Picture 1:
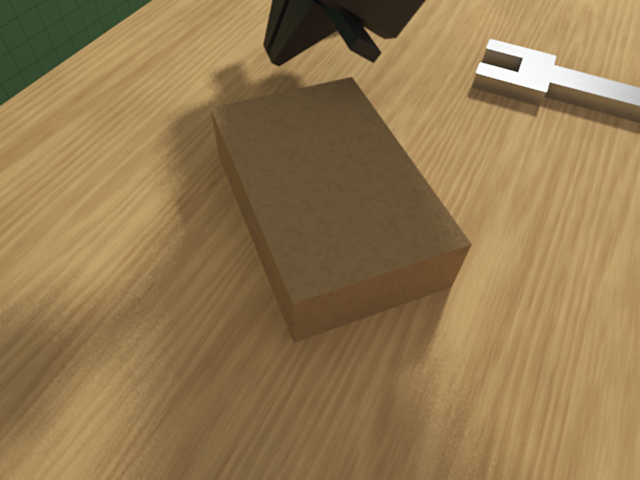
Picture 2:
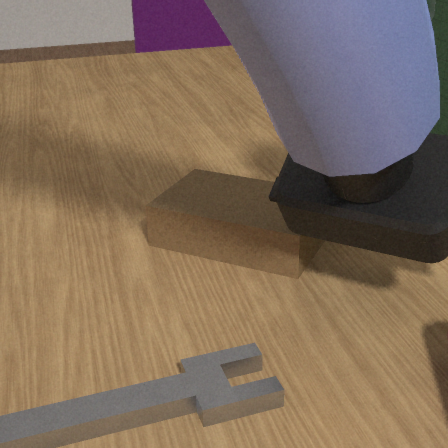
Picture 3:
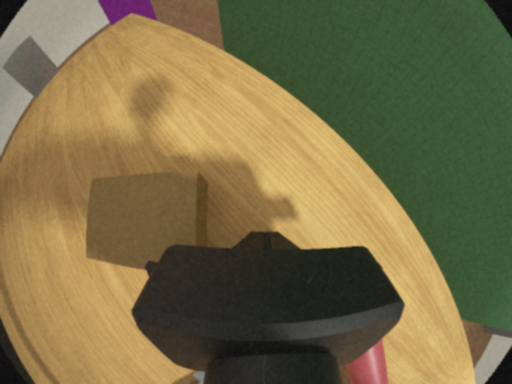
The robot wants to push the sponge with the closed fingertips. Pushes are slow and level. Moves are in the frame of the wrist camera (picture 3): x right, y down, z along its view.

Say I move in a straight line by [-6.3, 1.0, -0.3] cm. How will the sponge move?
It slides, and turns clockwise by about 15° (seen from above).

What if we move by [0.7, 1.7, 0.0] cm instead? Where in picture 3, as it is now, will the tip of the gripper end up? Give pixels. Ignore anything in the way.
[274, 257]

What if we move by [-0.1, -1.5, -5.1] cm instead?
[267, 225]

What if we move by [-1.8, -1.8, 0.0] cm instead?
[238, 208]
